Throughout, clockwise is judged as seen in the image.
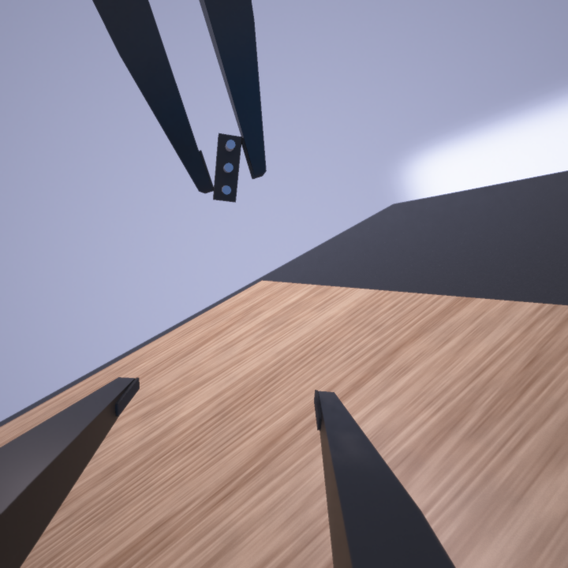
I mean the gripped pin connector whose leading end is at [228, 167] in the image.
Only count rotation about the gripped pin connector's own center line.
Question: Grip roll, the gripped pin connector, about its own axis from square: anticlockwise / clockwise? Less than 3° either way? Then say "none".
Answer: Clockwise
